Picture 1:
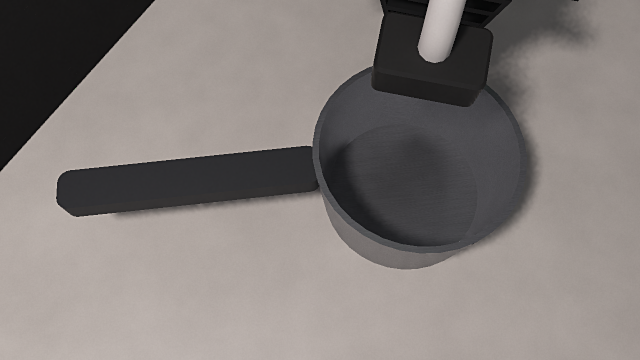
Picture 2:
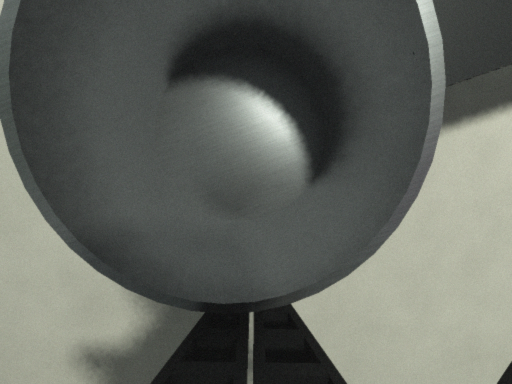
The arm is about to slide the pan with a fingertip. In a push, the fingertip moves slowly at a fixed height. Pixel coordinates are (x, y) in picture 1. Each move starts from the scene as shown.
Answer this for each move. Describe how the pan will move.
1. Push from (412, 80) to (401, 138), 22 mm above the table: It slides along with almost no turn.
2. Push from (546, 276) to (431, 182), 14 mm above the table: It slides, and turns counterclockwise by about 20° (seen from above).
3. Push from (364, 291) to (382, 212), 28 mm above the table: It slides along with almost no turn.
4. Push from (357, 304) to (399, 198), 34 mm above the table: It slides, and turns counterclockwise by about 10° (seen from above).
